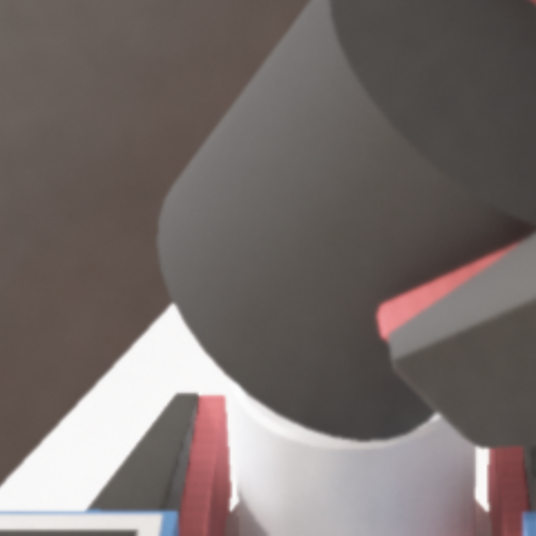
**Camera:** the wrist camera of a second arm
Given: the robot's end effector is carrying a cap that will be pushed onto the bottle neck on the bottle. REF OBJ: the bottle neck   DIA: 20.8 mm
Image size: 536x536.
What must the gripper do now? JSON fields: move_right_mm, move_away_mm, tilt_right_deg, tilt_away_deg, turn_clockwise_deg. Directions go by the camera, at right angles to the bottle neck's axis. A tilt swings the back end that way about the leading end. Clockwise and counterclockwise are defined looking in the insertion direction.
{"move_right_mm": 3.3, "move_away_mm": 6.7, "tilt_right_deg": -32, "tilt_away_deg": 13, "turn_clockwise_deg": 0}
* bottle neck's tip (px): [354, 359]
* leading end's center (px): [310, 289]
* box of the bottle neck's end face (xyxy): [234, 289, 473, 441]
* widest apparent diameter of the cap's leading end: 347 px
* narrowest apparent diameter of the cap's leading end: 224 px
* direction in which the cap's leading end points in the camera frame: [-0.53, 0.69, 0.50]
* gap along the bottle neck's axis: 11.9 mm
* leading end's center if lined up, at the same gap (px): [351, 238]
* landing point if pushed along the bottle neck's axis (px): [314, 414]
